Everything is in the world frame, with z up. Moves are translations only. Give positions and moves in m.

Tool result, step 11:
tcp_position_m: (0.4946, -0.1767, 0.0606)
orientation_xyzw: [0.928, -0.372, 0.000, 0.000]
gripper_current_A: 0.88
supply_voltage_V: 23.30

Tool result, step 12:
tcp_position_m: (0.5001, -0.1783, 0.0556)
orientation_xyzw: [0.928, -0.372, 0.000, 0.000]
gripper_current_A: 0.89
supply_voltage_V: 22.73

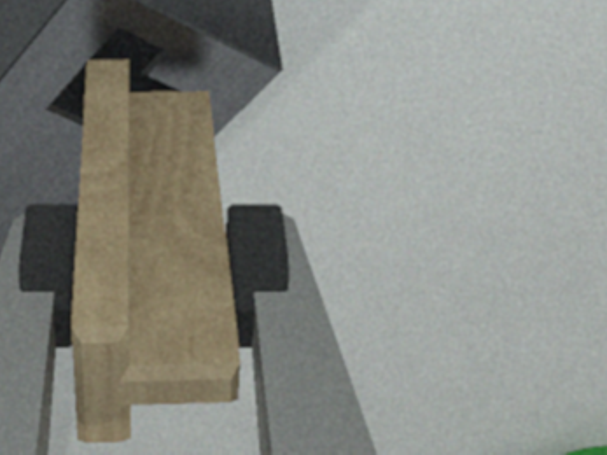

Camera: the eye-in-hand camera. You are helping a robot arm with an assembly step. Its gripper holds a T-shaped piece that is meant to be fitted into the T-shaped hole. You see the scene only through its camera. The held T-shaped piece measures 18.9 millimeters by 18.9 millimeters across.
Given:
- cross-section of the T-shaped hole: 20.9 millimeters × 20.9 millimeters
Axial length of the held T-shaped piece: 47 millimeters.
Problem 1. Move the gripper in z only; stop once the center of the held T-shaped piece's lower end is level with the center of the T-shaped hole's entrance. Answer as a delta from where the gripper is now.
(0.0000, 0.0000, -0.0042)

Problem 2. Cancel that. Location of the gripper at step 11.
(0.4946, -0.1767, 0.0606)
